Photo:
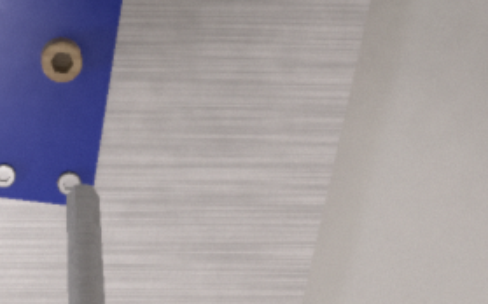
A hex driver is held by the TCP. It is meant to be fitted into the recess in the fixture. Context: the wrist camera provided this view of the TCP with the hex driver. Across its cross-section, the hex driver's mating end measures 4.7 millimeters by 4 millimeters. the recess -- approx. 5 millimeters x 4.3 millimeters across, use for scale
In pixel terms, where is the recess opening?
(62, 62)

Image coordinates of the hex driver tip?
(82, 195)

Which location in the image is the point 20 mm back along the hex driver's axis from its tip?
(85, 278)

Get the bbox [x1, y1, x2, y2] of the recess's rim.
[50, 52, 73, 73]

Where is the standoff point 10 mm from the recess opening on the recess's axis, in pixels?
(63, 74)

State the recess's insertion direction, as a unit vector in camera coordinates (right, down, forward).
[-0.07, -0.39, 0.92]

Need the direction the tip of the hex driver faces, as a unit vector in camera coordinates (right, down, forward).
[-0.04, -0.58, 0.81]

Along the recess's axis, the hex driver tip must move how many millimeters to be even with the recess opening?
Can't tell exactly when looking along the axis: probably 76 to 104 mm. A look from the side would help.

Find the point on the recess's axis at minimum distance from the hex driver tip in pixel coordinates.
(85, 214)

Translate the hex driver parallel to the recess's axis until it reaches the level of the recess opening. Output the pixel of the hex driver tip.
(60, 49)

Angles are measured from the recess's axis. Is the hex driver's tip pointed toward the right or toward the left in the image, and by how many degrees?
Toward the right, 2.0°

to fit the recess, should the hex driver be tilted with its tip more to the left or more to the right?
left

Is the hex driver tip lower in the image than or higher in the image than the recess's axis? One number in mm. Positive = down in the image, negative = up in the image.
-2.9

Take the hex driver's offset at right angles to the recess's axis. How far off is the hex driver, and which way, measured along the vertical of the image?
2.9 mm toward the top

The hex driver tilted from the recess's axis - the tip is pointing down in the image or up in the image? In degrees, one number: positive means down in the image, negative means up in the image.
-12.6

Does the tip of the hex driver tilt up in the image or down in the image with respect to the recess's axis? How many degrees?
up, 12.6 degrees
